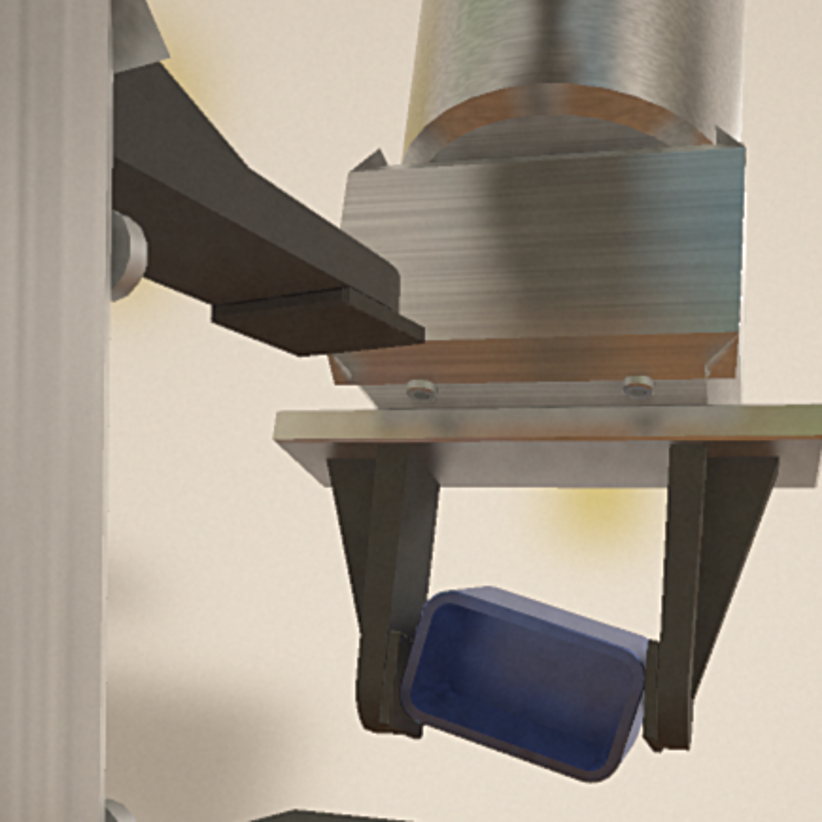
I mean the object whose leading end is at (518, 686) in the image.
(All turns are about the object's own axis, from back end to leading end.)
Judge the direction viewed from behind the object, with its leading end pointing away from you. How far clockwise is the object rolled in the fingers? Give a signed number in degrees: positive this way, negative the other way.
-17
